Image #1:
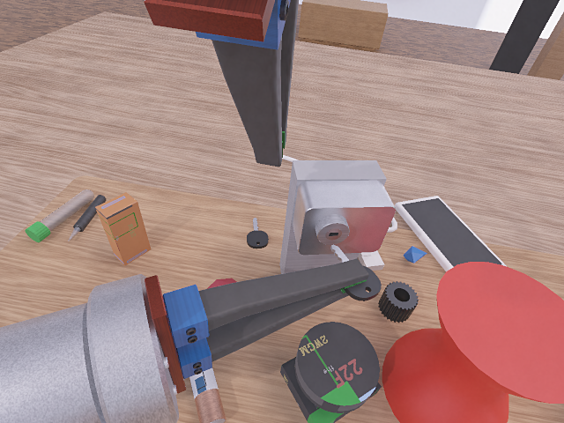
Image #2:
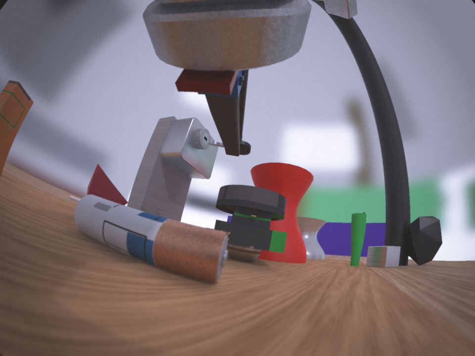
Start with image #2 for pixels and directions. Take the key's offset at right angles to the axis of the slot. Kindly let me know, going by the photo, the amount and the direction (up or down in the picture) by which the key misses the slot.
Down, 4.2 mm
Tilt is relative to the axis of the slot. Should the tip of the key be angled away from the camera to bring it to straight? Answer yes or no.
yes
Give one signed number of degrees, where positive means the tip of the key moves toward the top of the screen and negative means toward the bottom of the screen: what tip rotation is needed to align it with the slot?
-10.7
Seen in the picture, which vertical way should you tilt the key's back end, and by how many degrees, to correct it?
Up, 10.7°
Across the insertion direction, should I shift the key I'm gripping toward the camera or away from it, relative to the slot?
I should shift it away from the camera.
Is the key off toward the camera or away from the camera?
toward the camera
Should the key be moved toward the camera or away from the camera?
away from the camera
